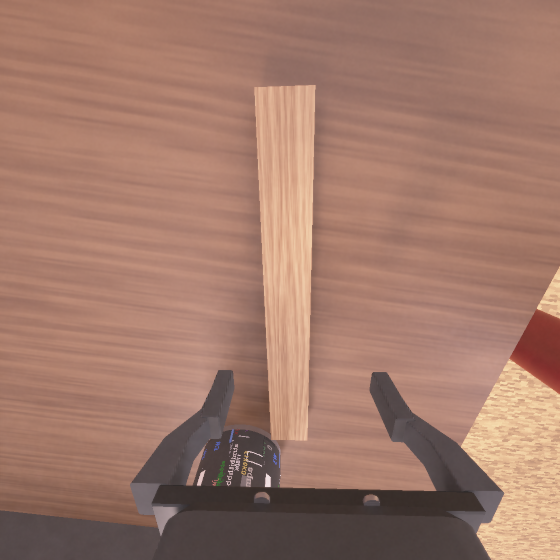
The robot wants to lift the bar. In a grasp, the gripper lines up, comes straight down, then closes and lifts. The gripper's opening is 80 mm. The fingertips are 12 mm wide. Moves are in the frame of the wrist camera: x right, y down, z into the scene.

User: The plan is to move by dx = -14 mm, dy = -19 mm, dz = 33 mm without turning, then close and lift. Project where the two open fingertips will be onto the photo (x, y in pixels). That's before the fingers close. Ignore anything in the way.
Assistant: [223, 334] and [333, 335]

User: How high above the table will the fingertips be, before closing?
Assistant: 13 mm

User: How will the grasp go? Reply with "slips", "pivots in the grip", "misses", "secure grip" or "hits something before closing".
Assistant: secure grip
